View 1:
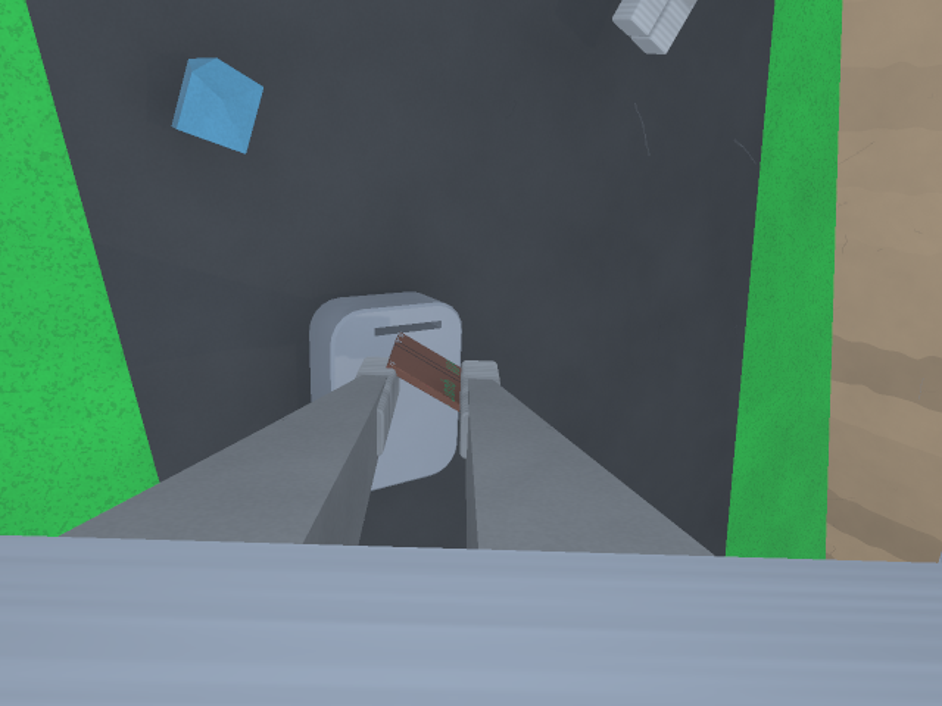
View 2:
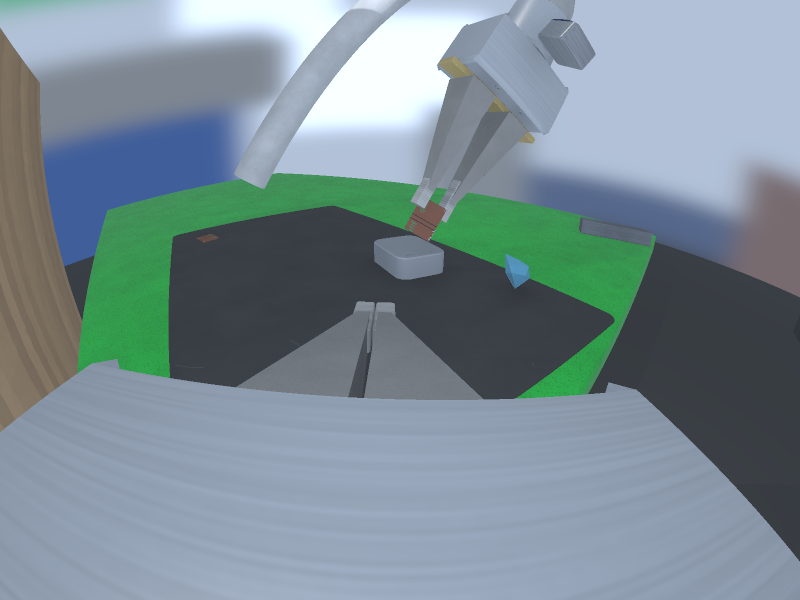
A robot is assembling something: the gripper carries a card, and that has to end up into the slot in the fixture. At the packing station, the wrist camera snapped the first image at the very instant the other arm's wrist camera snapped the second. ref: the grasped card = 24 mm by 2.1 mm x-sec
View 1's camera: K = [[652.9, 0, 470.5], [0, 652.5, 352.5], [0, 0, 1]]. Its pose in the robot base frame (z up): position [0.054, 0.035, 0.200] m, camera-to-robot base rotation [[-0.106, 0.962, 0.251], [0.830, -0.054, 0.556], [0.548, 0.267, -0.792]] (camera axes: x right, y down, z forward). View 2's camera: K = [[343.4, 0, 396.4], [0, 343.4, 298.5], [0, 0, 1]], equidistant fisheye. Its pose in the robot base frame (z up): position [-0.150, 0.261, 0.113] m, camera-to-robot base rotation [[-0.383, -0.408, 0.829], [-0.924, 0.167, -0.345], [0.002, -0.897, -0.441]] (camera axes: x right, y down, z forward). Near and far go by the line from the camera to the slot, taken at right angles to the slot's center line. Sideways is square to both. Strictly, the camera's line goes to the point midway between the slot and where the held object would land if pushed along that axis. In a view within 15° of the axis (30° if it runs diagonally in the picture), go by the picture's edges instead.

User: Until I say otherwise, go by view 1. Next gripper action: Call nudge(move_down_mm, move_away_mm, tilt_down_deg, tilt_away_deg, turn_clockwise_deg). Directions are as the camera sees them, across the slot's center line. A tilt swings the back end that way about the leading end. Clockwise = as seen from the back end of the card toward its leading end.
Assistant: nudge(-3.9, -2.2, -15, 29, -30)
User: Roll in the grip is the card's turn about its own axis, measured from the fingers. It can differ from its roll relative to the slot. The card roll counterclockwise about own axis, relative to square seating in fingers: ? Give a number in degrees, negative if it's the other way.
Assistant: -30
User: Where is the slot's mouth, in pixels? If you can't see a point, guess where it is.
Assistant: [408, 328]
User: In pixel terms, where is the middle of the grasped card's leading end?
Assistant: [432, 354]
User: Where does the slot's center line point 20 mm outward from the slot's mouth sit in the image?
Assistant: [440, 344]
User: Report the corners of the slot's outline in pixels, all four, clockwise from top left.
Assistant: [374, 328], [441, 320], [441, 328], [374, 336]
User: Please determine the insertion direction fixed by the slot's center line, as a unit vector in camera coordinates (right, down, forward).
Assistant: [-0.55, -0.27, 0.79]
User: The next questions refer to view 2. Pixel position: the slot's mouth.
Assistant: [418, 253]
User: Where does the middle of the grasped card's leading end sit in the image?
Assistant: [416, 235]
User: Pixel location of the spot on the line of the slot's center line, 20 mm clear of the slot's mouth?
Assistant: [419, 231]
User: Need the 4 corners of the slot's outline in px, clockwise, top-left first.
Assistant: [405, 255], [429, 251], [431, 252], [406, 255]
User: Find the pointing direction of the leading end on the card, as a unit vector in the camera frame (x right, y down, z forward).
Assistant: [-0.49, 0.86, 0.16]
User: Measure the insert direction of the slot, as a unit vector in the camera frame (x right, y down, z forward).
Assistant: [0.00, 0.90, 0.44]
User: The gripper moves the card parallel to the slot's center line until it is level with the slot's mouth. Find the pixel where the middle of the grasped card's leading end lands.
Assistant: [416, 252]
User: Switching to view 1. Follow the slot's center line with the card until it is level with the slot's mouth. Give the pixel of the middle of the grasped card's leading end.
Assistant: [408, 341]
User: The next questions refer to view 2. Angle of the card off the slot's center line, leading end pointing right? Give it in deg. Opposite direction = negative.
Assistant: -28
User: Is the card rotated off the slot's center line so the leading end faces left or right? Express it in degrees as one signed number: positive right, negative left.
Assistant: -28
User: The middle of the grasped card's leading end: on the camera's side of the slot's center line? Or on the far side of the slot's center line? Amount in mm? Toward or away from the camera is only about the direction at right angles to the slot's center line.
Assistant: 3.9 mm to the far side
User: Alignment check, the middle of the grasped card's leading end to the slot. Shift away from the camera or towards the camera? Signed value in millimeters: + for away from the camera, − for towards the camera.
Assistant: -3.9
